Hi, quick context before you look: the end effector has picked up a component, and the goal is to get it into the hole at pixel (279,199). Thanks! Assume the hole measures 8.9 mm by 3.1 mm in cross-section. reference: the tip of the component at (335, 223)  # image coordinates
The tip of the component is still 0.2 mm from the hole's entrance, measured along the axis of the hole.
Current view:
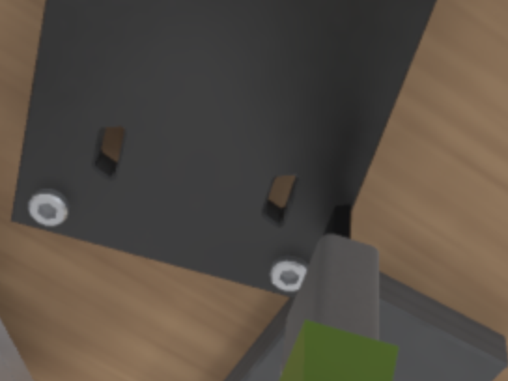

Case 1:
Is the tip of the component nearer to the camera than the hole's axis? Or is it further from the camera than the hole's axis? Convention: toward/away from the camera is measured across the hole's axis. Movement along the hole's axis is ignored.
further
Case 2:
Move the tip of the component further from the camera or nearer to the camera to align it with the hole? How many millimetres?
nearer, 3 mm
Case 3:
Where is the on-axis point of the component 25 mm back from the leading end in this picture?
(328, 341)
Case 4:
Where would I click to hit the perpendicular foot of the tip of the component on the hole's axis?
(279, 200)
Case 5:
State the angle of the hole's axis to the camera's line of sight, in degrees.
35 deg
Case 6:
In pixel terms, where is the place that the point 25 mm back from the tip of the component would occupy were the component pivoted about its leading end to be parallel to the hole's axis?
(328, 341)
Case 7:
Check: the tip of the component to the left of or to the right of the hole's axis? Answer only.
right
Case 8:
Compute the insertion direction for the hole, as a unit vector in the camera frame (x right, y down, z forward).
[0.09, -0.56, 0.82]
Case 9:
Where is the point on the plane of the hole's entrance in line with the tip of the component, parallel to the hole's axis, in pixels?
(336, 222)
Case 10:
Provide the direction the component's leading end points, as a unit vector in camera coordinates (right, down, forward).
[0.09, -0.56, 0.82]
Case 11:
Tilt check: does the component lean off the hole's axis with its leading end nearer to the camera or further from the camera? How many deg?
0 deg
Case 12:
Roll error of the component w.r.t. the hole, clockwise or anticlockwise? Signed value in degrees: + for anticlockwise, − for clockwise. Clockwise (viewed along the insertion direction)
-1
